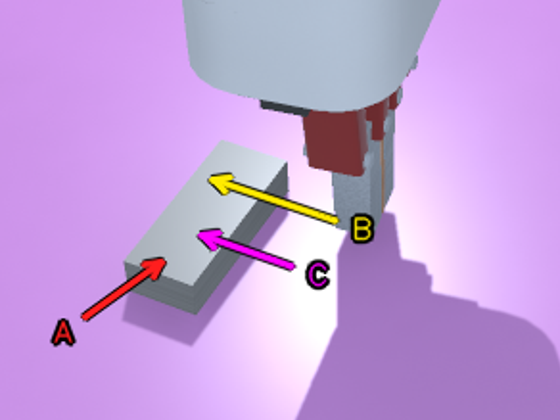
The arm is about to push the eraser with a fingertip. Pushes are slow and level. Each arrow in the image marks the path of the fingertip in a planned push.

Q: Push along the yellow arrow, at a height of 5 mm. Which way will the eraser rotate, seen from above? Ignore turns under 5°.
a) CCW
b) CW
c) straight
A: a
